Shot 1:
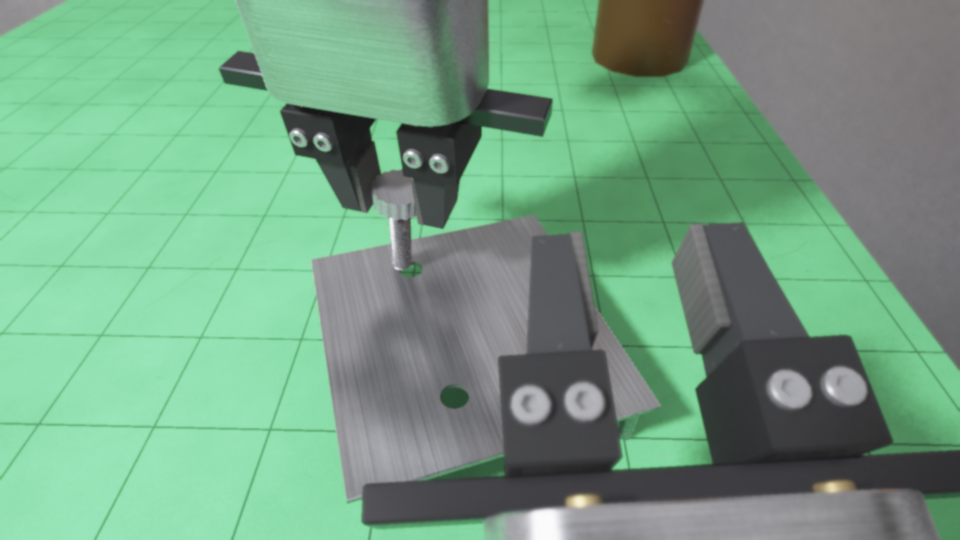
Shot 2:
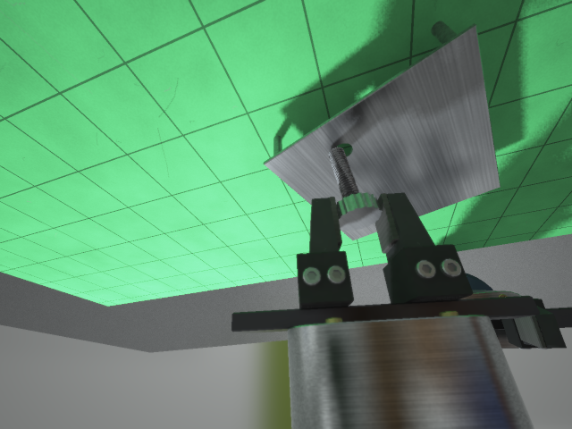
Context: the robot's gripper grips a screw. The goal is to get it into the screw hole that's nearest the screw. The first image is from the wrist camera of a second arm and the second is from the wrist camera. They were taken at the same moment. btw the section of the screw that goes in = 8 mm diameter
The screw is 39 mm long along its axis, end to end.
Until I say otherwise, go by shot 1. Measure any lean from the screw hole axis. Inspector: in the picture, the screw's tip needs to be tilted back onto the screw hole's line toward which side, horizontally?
Right
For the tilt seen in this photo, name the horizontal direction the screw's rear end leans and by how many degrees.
Right, 3°
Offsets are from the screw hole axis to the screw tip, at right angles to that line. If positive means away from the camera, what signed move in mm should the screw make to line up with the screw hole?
-2 mm
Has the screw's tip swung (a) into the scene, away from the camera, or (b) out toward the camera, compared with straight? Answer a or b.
a
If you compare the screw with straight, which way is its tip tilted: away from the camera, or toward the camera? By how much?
Away from the camera, 7 degrees
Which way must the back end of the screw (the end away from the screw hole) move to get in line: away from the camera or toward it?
Away from the camera
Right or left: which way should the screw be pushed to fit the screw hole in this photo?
It should be pushed to the right.
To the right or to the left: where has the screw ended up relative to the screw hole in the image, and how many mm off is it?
To the left, 3 mm
